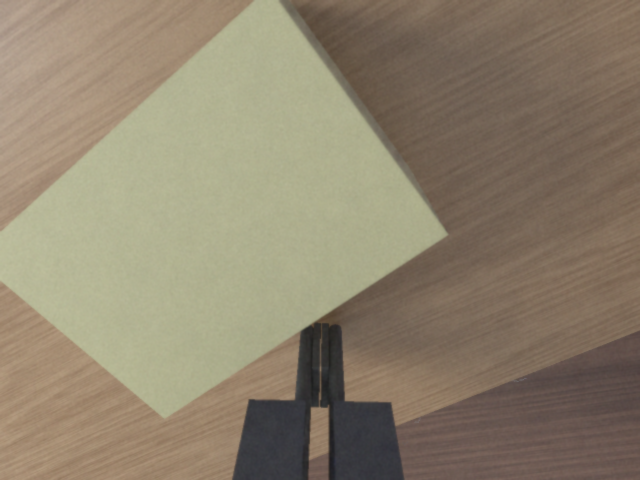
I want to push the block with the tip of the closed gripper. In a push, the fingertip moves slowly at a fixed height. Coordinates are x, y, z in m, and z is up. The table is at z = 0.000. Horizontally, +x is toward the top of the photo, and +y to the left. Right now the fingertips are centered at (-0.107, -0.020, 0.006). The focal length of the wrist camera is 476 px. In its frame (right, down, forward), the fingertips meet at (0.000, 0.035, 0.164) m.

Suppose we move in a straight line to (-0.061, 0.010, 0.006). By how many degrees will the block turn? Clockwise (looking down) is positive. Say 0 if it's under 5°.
39

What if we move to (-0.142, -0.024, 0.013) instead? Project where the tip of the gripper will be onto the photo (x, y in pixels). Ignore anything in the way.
(332, 431)

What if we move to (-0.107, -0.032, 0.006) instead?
(355, 341)

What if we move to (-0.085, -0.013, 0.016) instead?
(298, 302)
